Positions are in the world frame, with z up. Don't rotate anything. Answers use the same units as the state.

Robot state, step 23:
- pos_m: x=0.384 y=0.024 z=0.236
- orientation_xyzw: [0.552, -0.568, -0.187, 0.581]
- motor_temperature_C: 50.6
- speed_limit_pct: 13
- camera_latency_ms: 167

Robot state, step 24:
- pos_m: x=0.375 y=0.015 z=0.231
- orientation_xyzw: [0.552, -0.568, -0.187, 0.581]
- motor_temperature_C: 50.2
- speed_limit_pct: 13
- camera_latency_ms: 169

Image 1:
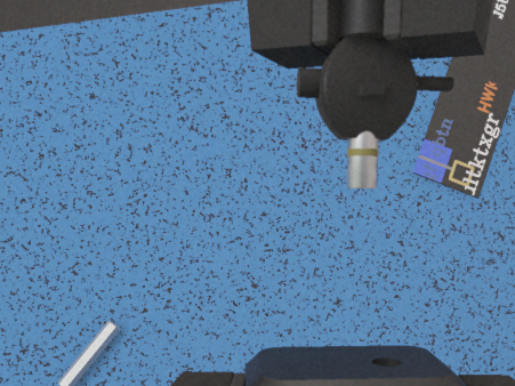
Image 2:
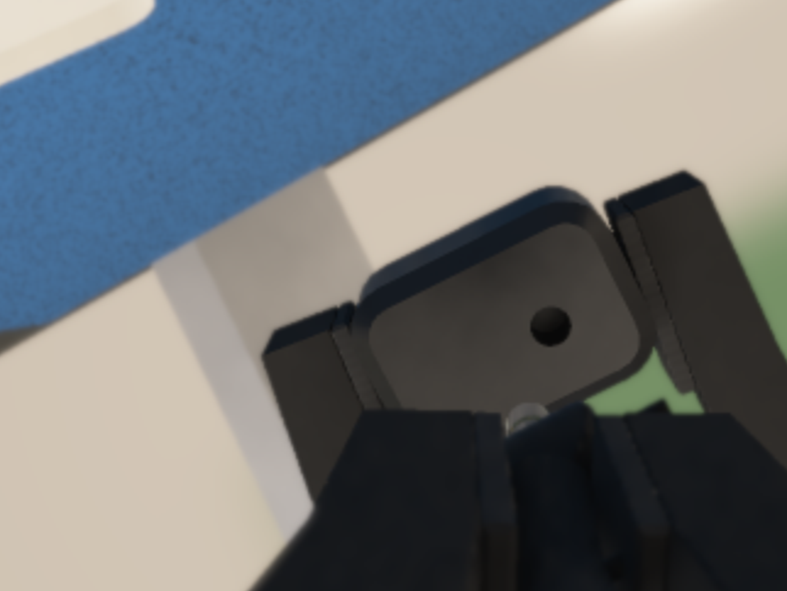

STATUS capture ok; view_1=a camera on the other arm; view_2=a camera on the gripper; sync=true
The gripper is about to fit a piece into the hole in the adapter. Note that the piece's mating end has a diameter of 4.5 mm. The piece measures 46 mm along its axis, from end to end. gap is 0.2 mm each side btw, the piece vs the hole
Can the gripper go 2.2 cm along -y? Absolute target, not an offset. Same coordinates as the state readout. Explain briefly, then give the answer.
Now at x=0.375 y=0.015 z=0.231
Move by x=0.000 y=-0.022 z=0.000
x: 0.375 + 0.000 = 0.375
y: 0.015 - 0.022 = -0.007
z: 0.231 + 0.000 = 0.231
So: x=0.375 y=-0.007 z=0.231
